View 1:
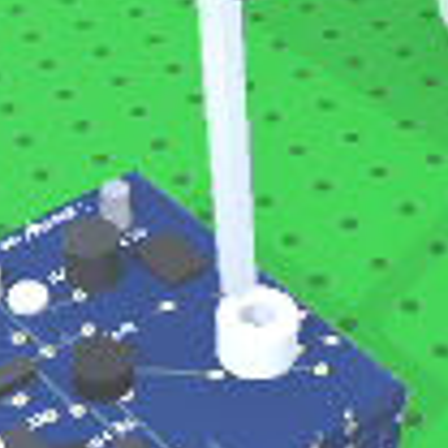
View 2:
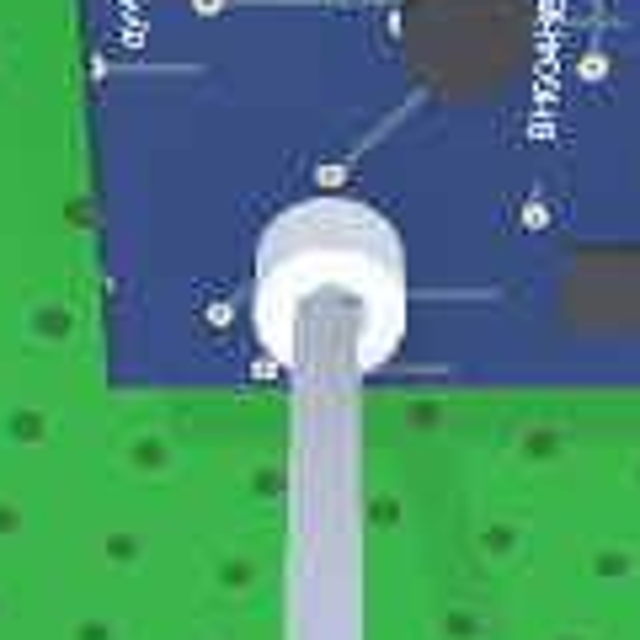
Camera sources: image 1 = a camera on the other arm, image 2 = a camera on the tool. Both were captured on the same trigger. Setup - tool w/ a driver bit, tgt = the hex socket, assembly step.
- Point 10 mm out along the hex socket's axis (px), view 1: (259, 245)
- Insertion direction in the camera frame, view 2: [0.00, -0.72, 0.69]

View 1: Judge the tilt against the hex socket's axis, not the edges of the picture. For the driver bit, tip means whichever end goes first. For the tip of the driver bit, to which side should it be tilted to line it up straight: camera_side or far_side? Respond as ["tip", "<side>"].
["tip", "camera_side"]

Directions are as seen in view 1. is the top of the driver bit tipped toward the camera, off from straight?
yes
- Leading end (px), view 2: (325, 331)
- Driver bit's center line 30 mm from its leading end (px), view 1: (222, 67)
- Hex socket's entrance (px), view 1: (258, 312)
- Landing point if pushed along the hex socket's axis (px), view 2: (325, 273)

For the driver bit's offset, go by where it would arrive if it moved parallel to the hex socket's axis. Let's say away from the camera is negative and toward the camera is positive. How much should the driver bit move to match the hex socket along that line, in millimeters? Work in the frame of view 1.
-2.3 mm

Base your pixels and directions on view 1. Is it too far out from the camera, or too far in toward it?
Too far in toward the camera, 2.3 mm.
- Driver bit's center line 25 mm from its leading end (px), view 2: (324, 579)
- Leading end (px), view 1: (238, 286)
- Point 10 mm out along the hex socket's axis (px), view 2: (330, 417)

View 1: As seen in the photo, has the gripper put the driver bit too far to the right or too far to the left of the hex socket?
It has put it too far to the left.

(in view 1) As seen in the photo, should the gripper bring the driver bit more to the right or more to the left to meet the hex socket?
It should bring it more to the right.
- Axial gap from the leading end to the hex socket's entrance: 6.1 mm

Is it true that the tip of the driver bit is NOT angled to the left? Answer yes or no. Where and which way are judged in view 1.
yes

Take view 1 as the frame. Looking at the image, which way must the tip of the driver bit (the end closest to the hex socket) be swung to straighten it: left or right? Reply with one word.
left
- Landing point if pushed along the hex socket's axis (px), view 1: (237, 326)
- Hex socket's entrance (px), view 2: (329, 319)

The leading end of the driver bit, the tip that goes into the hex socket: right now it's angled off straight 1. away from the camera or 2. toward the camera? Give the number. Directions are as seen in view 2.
1

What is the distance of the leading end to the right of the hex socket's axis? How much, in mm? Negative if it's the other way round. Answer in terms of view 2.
-0.3
